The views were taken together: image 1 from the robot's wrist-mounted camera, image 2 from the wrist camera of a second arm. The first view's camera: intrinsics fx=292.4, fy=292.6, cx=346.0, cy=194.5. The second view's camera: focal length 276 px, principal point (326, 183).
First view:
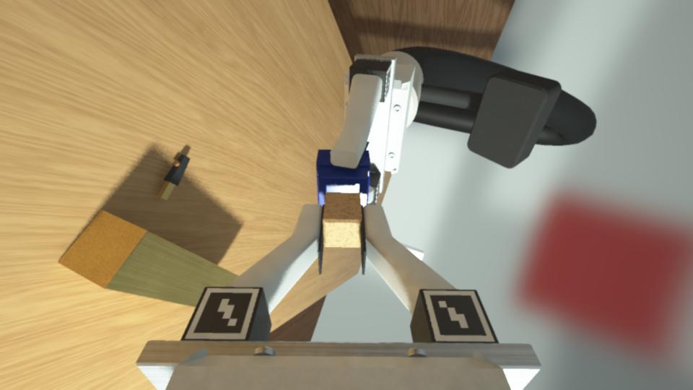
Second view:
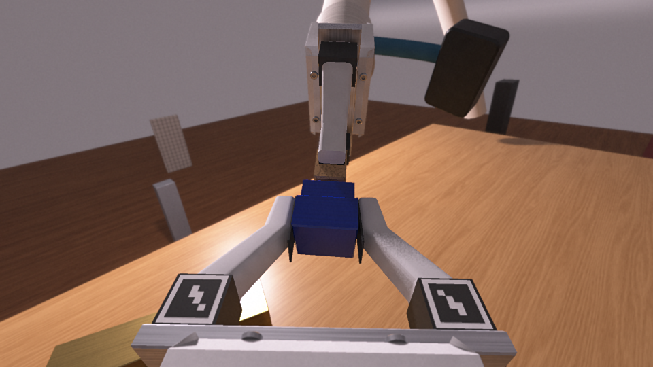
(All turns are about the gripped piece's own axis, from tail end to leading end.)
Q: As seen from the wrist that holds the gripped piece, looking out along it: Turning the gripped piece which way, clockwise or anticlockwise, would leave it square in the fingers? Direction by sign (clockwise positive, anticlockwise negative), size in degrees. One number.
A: 0.0
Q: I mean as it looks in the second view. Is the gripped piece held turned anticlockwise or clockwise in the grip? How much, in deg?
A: 0.0°
